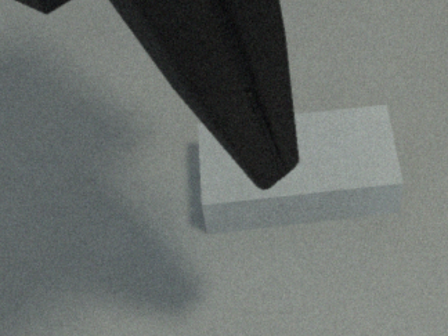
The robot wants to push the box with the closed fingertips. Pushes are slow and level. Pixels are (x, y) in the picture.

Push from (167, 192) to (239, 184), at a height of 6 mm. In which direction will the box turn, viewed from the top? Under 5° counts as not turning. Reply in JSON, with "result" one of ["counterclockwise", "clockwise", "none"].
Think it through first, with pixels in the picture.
In the picture, it goes mostly right.
The center of mass is at (298, 168). Projected to the push's height, it's at (299, 176).
The push's line passes through the center of mass.
Pushing right, through the center of mass, slides it with almost no turn.
Answer: {"result": "none"}
